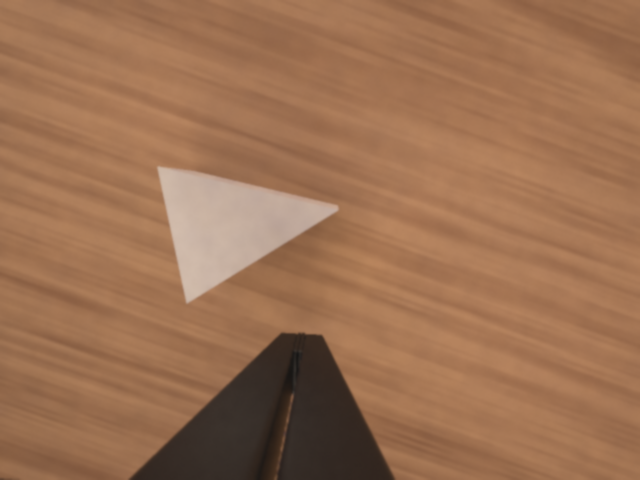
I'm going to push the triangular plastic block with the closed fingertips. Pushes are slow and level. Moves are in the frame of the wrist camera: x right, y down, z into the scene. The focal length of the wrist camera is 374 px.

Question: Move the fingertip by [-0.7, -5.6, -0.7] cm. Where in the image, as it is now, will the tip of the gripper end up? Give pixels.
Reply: [279, 201]

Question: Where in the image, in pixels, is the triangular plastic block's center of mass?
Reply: [239, 223]

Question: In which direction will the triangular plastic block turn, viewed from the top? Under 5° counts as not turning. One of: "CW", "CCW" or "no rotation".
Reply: CCW
